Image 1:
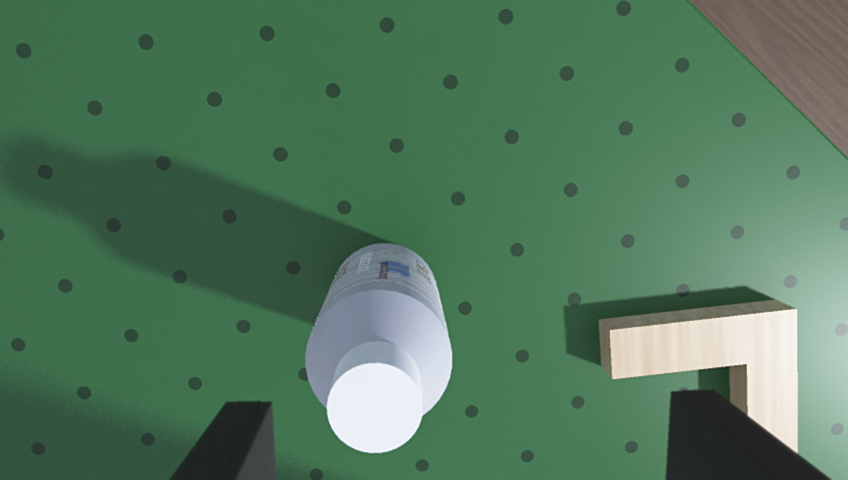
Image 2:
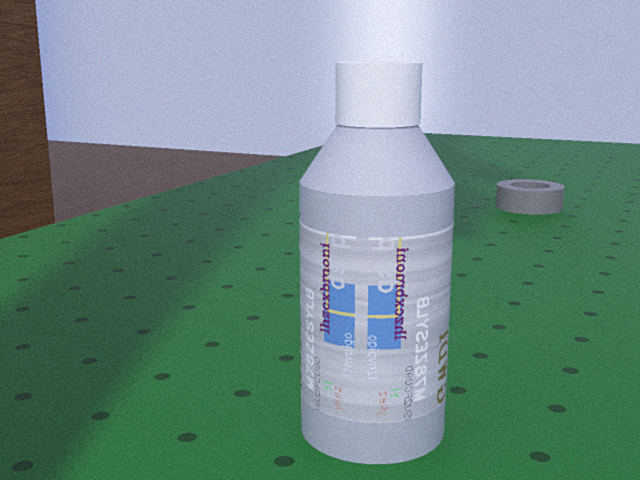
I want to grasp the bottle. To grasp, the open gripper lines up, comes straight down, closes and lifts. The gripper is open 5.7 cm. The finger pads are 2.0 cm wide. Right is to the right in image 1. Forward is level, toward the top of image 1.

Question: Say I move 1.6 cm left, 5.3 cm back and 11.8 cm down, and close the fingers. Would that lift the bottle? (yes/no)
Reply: no

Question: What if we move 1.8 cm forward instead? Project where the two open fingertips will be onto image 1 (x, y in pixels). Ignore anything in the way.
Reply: (271, 346) and (674, 337)

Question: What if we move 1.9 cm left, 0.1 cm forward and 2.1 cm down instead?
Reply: (189, 396) and (512, 388)
